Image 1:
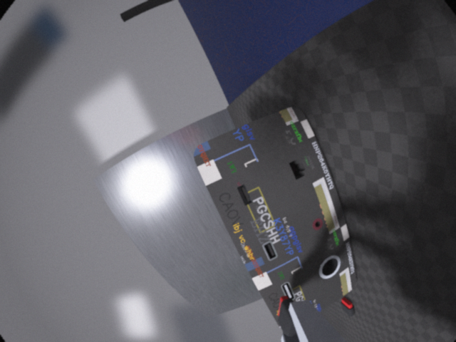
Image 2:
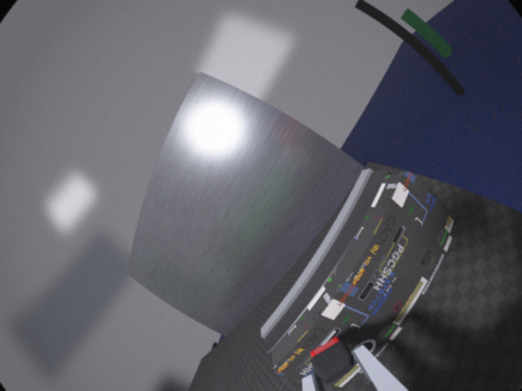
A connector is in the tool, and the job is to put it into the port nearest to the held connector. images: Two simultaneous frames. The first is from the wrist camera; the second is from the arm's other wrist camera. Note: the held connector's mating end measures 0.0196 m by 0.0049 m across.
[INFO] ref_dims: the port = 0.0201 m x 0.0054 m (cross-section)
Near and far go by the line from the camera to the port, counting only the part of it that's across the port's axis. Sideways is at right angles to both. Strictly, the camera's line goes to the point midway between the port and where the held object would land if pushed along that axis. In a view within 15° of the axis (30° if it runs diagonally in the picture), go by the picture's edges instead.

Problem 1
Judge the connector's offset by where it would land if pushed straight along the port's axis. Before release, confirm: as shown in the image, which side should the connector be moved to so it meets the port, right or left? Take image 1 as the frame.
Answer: Right
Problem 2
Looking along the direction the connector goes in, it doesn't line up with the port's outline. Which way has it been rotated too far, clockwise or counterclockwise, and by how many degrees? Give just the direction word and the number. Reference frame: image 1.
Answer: clockwise 25
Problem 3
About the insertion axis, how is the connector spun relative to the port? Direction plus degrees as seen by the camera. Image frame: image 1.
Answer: CW 25°
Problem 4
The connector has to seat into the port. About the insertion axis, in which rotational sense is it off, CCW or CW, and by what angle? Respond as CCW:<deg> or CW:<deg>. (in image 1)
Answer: CW:25
